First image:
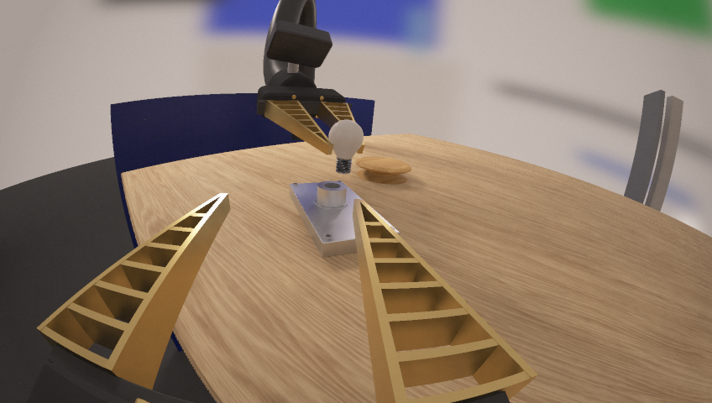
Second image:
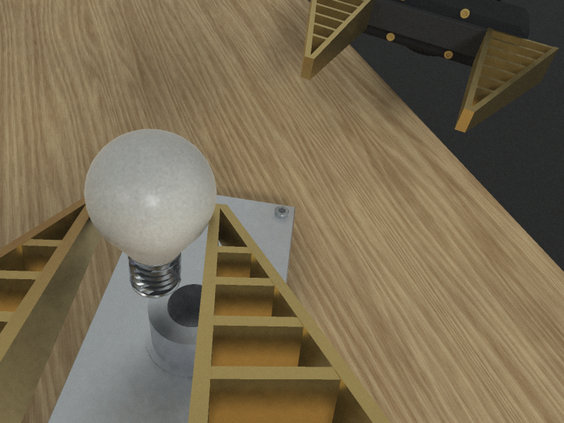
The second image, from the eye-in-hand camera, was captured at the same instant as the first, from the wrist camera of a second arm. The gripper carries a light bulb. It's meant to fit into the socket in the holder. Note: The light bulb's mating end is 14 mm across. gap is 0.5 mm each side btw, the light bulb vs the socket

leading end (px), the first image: [343, 171]
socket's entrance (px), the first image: [332, 185]
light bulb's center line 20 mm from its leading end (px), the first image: [344, 150]
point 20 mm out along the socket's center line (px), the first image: [333, 163]
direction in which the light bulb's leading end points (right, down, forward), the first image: [-0.10, 0.90, 0.43]
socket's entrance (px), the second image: [193, 304]
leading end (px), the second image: [155, 279]
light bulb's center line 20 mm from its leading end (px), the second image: [153, 228]
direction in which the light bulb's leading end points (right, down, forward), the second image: [-0.15, 0.74, 0.66]
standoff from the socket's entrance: 12.1 mm
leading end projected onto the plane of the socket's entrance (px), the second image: [158, 304]
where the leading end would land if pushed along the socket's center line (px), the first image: [342, 184]
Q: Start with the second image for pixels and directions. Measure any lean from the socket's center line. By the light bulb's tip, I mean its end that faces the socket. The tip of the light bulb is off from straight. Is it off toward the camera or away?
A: toward
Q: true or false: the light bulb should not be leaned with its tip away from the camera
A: false
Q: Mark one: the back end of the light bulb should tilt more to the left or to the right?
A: left
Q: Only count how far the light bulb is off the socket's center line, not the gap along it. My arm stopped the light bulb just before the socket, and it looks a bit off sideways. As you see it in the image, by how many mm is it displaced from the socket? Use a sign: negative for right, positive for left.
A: +10.0 mm
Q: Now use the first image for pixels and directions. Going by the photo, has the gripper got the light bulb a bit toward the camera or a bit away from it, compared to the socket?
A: A bit away from the camera, 5.1 mm.
